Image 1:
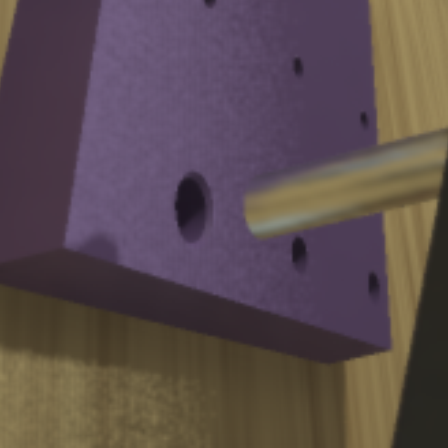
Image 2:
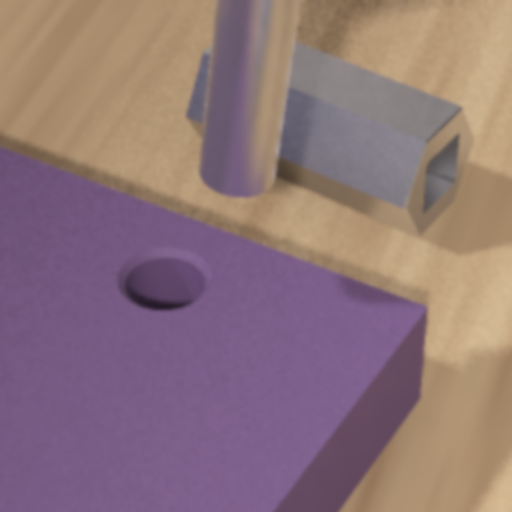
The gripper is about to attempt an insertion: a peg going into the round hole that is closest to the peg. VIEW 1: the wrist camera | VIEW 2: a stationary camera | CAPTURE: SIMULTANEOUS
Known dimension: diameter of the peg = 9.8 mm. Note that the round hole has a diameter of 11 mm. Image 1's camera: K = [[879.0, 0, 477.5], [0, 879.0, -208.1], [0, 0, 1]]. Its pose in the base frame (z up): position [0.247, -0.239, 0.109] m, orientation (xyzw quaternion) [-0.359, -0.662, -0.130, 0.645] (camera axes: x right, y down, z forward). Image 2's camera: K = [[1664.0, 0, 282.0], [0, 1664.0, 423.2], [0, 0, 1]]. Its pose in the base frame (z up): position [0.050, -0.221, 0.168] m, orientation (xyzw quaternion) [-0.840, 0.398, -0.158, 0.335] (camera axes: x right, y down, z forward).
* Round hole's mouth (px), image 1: (195, 208)
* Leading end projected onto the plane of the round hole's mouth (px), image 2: (239, 276)

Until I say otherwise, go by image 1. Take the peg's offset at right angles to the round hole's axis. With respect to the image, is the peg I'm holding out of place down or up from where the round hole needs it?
down

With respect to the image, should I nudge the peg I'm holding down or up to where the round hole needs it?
up
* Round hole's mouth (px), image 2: (164, 278)
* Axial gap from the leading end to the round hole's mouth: 17.6 mm
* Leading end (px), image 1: (261, 206)
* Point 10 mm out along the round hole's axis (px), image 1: (245, 196)
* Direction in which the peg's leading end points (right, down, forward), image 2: [-0.12, 0.67, 0.73]
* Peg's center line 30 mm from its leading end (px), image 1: (423, 167)
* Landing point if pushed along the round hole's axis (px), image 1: (165, 230)

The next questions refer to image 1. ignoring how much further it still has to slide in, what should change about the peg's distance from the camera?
make it farther

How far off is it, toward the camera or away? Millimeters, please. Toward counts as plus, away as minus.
+9.9 mm
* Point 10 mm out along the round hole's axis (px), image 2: (160, 221)
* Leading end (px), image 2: (236, 172)
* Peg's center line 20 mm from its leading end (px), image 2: (253, 41)

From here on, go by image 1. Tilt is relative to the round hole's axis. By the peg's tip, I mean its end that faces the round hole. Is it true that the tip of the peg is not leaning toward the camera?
Yes

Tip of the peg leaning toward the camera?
No

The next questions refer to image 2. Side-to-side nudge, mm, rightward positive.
-10.1 mm

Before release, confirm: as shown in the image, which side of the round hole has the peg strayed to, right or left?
Right
